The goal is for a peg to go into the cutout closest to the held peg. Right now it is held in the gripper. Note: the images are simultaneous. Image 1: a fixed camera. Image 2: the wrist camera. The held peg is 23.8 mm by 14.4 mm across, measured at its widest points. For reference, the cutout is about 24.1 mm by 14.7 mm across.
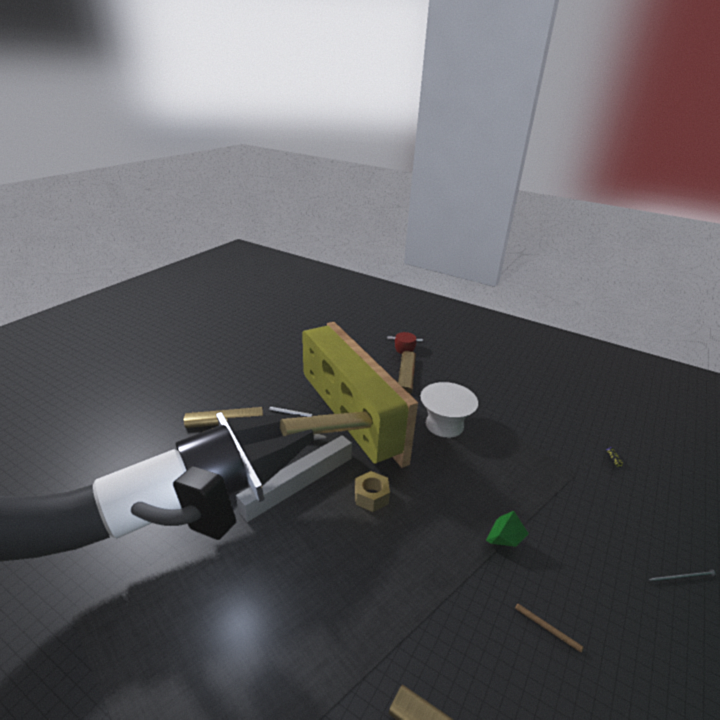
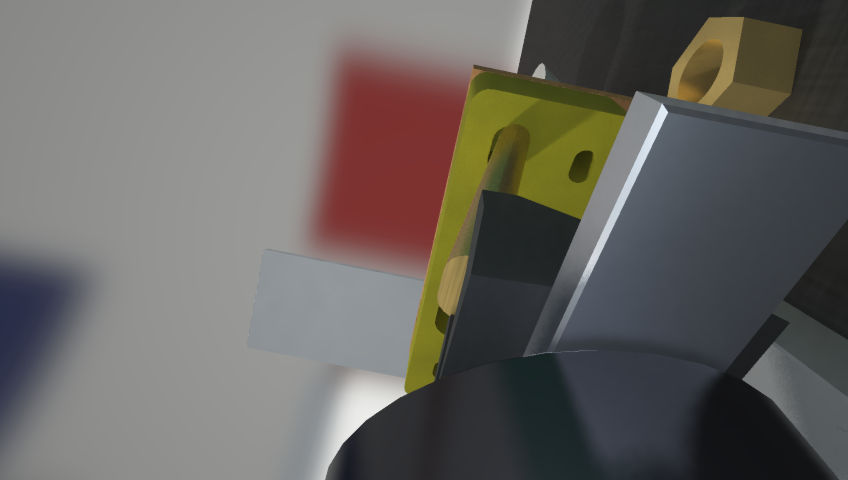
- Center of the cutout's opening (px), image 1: (367, 416)
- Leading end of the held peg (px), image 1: (367, 419)
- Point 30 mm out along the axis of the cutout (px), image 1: (345, 423)
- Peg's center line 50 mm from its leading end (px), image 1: (328, 423)
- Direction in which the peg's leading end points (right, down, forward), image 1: [0.88, -0.03, 0.47]
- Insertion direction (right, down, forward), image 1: [0.87, -0.23, 0.43]
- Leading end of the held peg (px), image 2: (511, 148)
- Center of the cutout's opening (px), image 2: (505, 151)
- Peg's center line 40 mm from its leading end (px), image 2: (499, 185)
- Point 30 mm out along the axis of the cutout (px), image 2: (511, 176)
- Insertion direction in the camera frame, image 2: [0.09, -0.53, 0.84]
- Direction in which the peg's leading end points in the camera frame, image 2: [0.29, -0.54, 0.79]
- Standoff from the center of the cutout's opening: 2.0 mm
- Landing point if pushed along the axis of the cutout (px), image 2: (511, 147)
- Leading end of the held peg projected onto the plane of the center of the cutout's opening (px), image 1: (368, 419)
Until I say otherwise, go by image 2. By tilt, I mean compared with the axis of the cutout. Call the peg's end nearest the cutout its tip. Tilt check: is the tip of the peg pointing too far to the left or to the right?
right
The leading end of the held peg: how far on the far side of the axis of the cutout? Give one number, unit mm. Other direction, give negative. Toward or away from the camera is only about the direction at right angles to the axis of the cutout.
-1.4
